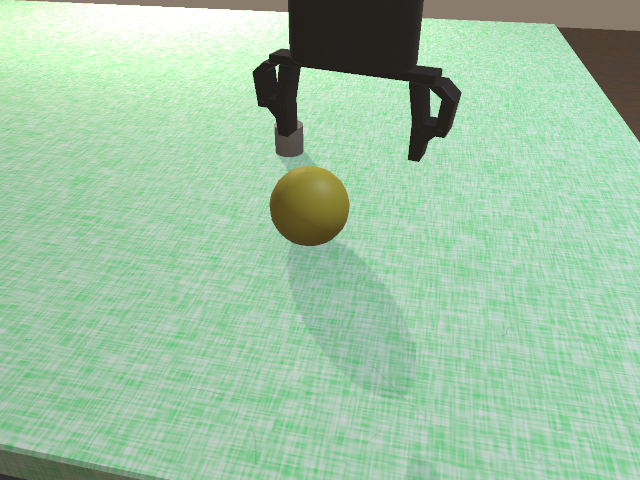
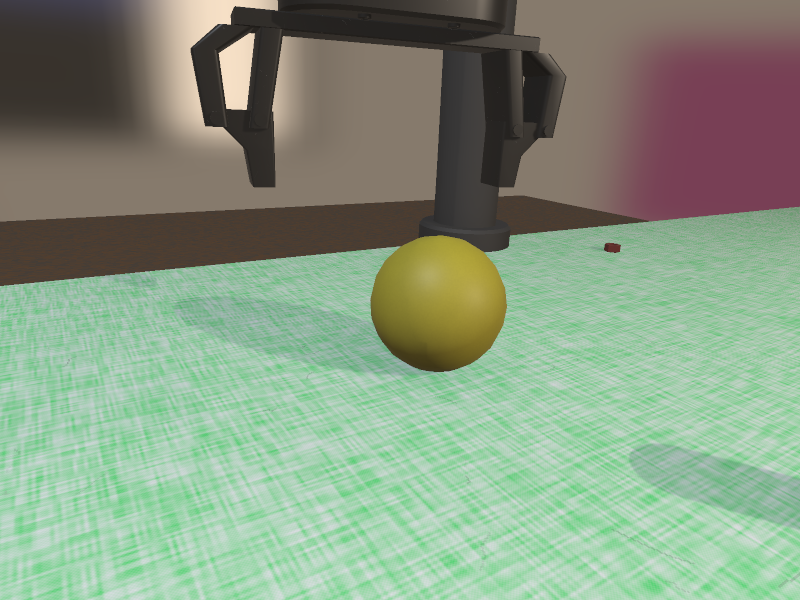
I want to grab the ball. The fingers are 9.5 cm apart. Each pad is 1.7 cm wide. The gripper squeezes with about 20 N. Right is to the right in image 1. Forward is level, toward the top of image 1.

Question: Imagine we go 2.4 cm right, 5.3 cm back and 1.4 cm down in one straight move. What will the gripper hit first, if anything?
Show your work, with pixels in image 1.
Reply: Path of the gripper's tip: (349, 143) to (388, 194)
Height above the table: 9.0 cm to 7.6 cm
Nothing is in the way.
Answer: Nothing
